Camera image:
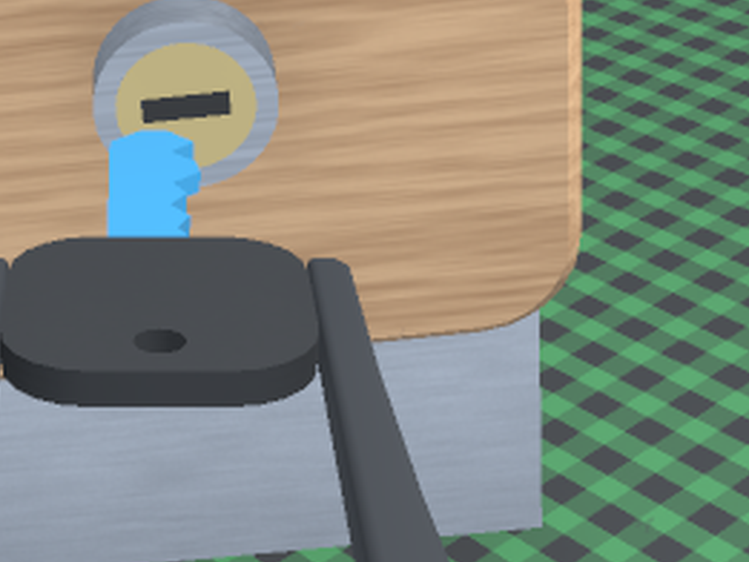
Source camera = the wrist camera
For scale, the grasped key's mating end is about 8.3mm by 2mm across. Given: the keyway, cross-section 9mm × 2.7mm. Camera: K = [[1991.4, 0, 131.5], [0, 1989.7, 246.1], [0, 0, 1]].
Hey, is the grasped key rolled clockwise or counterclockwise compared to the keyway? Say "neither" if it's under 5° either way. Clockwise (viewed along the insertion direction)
Clockwise

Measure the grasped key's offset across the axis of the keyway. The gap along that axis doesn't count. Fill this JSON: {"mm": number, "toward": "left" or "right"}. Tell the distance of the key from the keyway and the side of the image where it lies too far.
{"mm": 3, "toward": "left"}

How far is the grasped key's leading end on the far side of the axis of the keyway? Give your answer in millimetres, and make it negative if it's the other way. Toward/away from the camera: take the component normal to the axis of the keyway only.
-3

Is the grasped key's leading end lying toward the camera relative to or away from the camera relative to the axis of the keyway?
Toward

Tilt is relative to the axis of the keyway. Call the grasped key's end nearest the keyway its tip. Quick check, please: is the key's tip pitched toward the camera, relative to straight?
No

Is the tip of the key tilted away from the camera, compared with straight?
Yes

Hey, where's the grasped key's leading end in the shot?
(153, 140)

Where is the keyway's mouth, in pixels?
(185, 107)

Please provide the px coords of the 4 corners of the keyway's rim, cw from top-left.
(140, 99), (229, 90), (231, 114), (143, 123)

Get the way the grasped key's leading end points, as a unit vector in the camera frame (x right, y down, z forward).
[0.00, -0.41, 0.91]

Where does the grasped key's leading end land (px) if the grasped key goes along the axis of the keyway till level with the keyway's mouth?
(151, 84)

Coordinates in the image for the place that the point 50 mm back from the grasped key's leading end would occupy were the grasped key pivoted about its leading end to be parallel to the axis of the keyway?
(164, 457)
